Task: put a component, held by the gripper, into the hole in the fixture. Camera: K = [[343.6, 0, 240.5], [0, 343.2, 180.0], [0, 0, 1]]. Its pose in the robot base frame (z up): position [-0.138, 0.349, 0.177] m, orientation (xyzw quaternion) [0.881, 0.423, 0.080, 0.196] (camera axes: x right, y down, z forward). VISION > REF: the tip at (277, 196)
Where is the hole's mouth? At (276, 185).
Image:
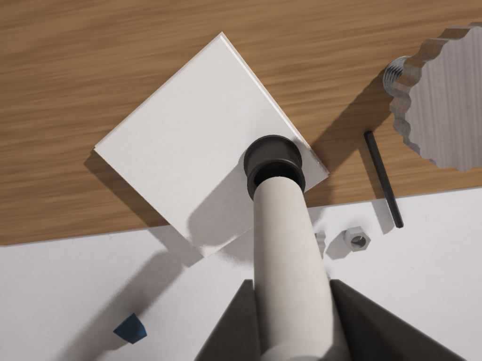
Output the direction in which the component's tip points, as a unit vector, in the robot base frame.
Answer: [0.00, 0.01, -1.00]
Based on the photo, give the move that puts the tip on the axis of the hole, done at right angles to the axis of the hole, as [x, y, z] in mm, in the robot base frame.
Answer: [0.0, 0.1, 0.0]
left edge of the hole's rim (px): (253, 189)
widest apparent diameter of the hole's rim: 46 px
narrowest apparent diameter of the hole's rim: 41 px
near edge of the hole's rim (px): (272, 164)
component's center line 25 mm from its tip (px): (282, 229)
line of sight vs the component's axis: 27 degrees
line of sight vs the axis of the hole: 26 degrees
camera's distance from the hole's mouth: 15.4 cm
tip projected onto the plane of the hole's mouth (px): (276, 185)
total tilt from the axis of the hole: 0 degrees
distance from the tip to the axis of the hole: 0.1 mm
